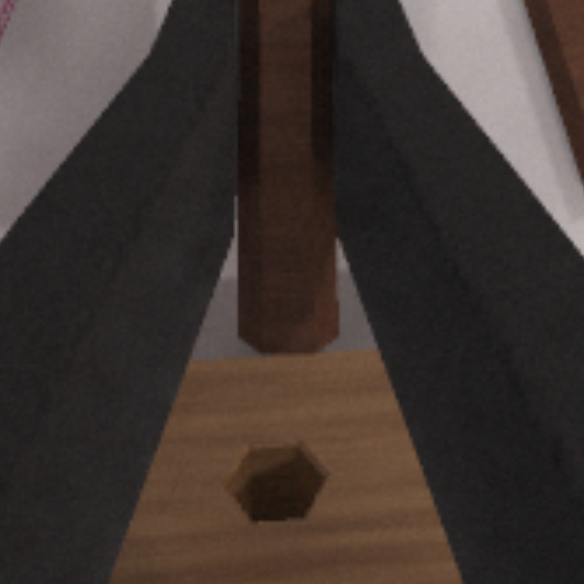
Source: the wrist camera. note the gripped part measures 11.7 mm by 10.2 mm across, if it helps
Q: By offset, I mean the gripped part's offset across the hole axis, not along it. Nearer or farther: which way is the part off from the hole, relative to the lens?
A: Nearer

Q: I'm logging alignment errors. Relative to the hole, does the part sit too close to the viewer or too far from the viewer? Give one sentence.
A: It sits too close to the viewer.

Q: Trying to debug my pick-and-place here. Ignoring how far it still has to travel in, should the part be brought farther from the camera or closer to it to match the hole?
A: Farther

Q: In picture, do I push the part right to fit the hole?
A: No

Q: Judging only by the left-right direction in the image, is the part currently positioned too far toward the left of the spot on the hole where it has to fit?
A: No

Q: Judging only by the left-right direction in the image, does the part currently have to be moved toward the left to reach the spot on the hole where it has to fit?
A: Yes

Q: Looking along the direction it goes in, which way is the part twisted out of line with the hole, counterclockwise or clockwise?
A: It's twisted 4° clockwise out of line.

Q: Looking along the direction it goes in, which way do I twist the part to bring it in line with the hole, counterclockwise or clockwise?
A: Twist it 4° counterclockwise.

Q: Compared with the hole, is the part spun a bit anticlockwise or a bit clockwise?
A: clockwise

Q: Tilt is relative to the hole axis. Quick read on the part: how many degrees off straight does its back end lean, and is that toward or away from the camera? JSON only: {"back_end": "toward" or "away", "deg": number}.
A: {"back_end": "away", "deg": 19}

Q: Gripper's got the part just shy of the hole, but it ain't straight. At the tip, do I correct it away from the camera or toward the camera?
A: Away

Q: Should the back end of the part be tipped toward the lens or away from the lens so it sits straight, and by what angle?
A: Toward the lens, 19°
